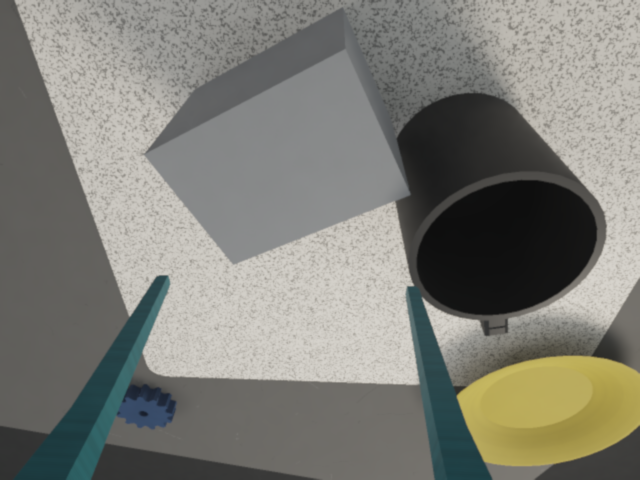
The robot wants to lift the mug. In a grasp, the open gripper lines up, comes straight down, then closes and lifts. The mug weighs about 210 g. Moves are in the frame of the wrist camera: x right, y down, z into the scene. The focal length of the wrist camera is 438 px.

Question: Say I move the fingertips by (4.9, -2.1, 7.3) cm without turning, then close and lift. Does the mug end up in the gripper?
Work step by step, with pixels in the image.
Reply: Open fingertips: (327, 220) and (480, 227)
Their height above the table: 6.0 cm
Way in: clear.
The fingers overlap it by 2.5 cm from their tips.
Width at the pads: 0.3 cm
Once gripped, the pads press on it head-on.
Weight: about 210 g
Center of mass: (474, 204), 3.9 cm horizontally from the middle of where it's gripped
The pads can hold that.
Answer: Yes.
